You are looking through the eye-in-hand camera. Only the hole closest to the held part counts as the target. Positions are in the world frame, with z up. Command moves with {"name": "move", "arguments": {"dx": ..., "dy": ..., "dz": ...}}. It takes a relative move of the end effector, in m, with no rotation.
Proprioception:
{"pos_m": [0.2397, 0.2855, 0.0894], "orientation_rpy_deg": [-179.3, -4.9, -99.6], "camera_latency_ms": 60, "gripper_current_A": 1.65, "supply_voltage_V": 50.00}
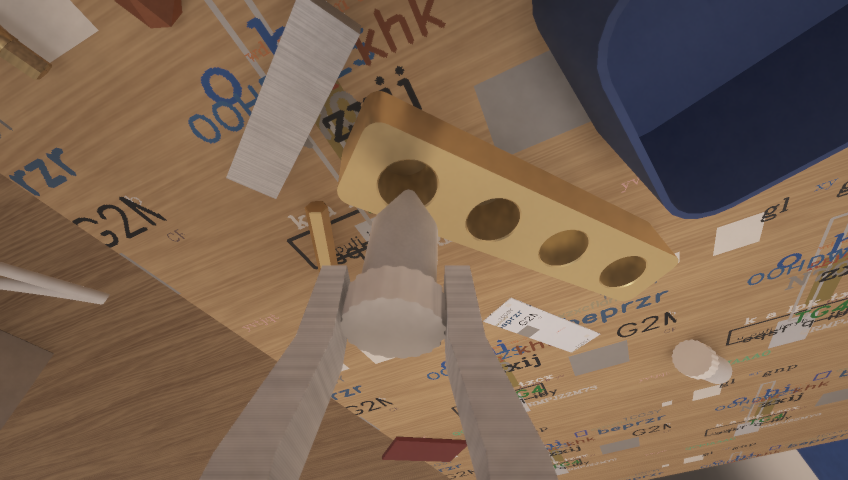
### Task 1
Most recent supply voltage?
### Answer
50.00 V
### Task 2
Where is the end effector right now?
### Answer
[0.2397, 0.2855, 0.0894]
